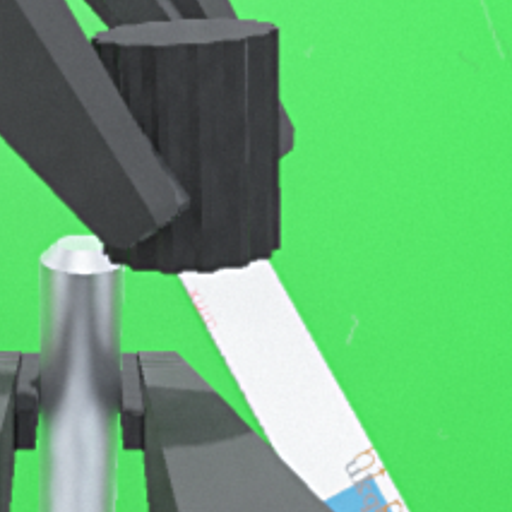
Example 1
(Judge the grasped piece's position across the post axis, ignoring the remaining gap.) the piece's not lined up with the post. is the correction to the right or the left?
to the left

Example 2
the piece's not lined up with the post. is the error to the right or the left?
to the right

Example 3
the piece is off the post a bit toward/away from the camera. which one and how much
toward, 23 mm

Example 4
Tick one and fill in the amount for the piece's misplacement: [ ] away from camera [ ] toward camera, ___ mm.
Toward camera, 23 mm

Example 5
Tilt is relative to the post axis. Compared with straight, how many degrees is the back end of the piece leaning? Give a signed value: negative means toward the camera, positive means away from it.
+2.5°

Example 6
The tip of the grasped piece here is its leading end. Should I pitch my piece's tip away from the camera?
Yes.

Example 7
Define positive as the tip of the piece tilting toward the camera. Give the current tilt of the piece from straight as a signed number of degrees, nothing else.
2.5

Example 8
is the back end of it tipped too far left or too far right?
left
